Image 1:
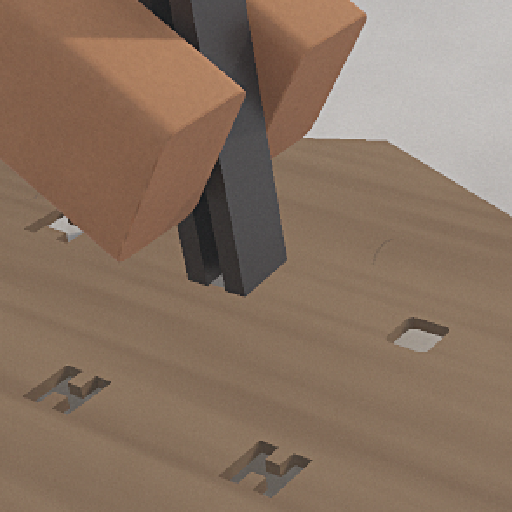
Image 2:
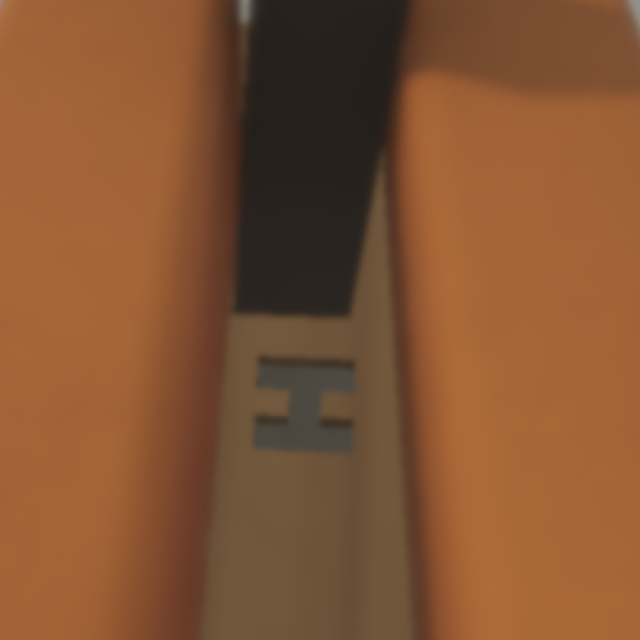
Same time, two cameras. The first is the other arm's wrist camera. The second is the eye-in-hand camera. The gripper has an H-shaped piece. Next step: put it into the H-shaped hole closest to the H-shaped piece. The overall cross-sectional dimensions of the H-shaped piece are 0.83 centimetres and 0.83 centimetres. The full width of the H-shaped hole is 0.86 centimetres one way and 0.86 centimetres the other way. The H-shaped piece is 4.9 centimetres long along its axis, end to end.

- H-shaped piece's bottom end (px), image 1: (238,270)
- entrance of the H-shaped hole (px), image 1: (265,468)
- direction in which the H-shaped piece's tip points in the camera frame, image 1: [0.10, 0.82, 0.57]
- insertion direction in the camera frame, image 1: [0.06, 0.85, 0.53]
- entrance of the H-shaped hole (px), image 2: (304,403)
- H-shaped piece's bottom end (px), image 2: (292,263)
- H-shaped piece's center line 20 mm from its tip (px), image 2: (309,119)
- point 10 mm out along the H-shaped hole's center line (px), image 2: (305,356)
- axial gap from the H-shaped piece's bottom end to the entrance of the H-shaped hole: 28.4 mm
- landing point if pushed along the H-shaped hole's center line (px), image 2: (293,414)
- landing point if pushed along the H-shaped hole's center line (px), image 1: (263,461)

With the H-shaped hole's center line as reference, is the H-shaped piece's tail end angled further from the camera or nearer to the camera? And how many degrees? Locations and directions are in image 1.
2 deg nearer

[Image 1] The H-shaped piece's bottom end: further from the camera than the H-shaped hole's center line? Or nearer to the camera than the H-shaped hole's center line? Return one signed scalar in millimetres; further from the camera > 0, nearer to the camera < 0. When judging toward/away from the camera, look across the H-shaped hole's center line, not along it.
1.4

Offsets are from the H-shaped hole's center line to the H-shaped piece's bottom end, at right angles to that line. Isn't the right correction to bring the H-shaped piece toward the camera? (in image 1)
Yes

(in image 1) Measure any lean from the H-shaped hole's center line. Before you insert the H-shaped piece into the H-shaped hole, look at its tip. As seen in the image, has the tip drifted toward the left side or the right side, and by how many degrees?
The right side, 2 degrees

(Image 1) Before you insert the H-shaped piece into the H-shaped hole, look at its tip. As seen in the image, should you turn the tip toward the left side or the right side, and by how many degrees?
The left side, 2 degrees

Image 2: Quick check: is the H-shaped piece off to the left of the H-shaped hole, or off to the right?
It's off to the left.

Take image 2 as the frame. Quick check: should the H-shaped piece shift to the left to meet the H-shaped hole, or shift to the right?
It should shift to the right.
